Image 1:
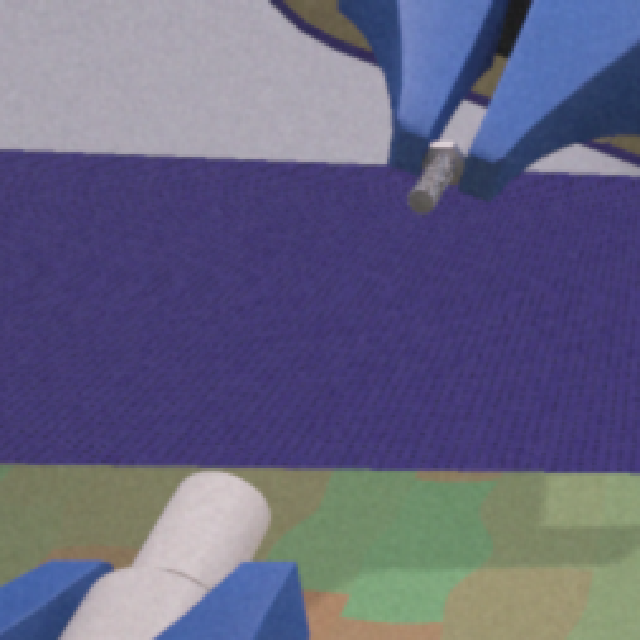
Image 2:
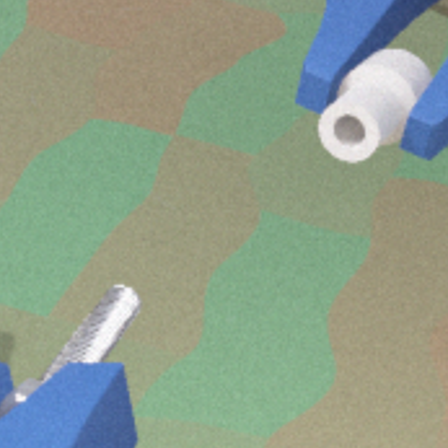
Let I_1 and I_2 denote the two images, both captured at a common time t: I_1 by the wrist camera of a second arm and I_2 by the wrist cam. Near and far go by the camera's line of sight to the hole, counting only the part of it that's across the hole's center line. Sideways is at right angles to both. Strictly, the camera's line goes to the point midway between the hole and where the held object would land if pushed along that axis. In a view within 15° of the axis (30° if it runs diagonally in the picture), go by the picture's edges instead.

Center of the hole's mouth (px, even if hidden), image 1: [223, 508]
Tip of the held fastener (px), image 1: [421, 201]
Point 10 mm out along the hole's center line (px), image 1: [260, 440]
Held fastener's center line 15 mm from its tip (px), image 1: [442, 168]
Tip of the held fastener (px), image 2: [123, 300]
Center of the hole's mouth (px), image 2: [349, 131]
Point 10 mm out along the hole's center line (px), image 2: [326, 153]
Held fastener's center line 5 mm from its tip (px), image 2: [101, 331]
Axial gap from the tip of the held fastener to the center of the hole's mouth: 60 mm
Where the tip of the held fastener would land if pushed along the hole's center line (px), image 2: [323, 125]
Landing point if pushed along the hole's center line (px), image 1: [263, 513]
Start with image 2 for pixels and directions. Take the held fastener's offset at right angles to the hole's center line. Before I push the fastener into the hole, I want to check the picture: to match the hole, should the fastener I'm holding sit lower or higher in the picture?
lower
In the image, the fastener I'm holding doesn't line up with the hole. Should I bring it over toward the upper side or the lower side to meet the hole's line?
lower
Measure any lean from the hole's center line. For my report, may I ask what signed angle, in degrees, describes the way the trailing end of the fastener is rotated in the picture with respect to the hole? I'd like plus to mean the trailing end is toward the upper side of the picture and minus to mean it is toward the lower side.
-9°
